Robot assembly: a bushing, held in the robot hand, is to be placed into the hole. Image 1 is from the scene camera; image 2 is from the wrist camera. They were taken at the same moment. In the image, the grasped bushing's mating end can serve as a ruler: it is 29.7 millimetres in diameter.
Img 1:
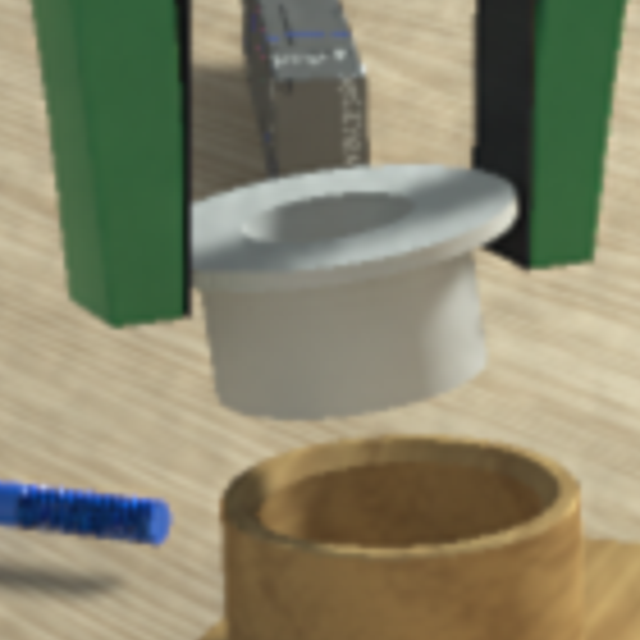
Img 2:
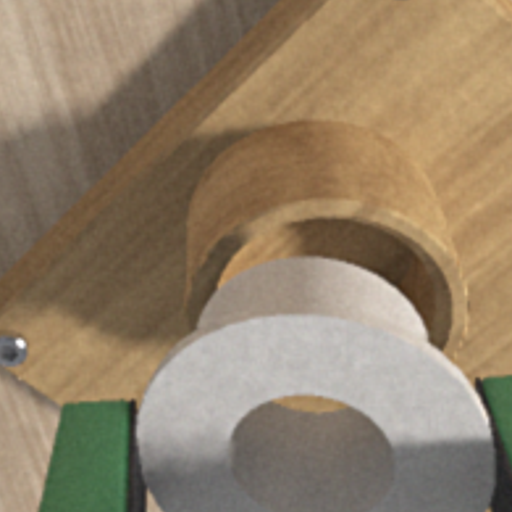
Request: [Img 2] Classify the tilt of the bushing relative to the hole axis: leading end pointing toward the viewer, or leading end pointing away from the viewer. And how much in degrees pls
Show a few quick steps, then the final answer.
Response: If it were straight, the bushing would be seen about 43° from end-on
It's seen about 40° from end-on
Its tail end leans 43 - 40 = 3° toward the viewer, so its leading end points away from the viewer
Final answer: Away, 3°

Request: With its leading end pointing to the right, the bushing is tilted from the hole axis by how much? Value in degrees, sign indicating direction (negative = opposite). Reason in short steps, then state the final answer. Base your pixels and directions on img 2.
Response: Leading end at [310, 354]
10 mm back along its center line: [310, 410]
If it were straight, that would be at [318, 414]
The difference has a component of 7.0 px to the left
At about 8.41 px/mm, that's 7.0 / 8.41 = 0.8 mm
Its tail end leans asin(0.8 / 10) = 5° that way, so its leading end points to the right
Final answer: 5

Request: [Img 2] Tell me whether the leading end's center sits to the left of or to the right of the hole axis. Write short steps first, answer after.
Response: Leading end at [310, 354], hole at [325, 317]
Gap along the axis ≈ 12.5 mm
Pushed straight in, it lands at [302, 289]
Its miss has a component of 19.3 px to the left
Scale that way ≈ 7.25 px/mm
Offset = 19.3 / 7.25 = 2.7 mm
Final answer: Left

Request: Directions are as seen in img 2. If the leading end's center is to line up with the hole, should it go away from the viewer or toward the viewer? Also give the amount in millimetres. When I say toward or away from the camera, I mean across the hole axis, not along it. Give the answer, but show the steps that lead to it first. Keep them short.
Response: Img 2: leading end at [310, 354], hole at [325, 317]
Img 1: leading end at [351, 374], hole at [400, 491]
Let g be the gap along the axis, d the offset away from img 2's camera, and s the offset to the right in img 2
s ≈ -2.7 mm
In img 2 it looks 4.3 mm out along the axis: 0.66 g + 0.75 d + 0.01 s = 4.3
In img 1 it looks 12.9 mm out along the axis: 0.94 g - 0.29 d + 0.17 s = 12.9
Solving: g = 12.6 mm, d = -5.3 mm
Final answer: Away, 5.3 mm
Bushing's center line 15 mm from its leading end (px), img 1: [332, 242]
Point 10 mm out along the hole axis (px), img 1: [397, 404]
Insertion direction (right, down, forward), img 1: [0.03, 0.96, 0.28]
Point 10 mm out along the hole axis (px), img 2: [333, 369]
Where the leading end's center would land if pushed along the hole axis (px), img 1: [355, 483]

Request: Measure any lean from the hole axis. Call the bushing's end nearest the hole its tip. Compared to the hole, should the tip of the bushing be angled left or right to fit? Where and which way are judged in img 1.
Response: Left.

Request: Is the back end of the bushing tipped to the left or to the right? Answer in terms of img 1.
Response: left
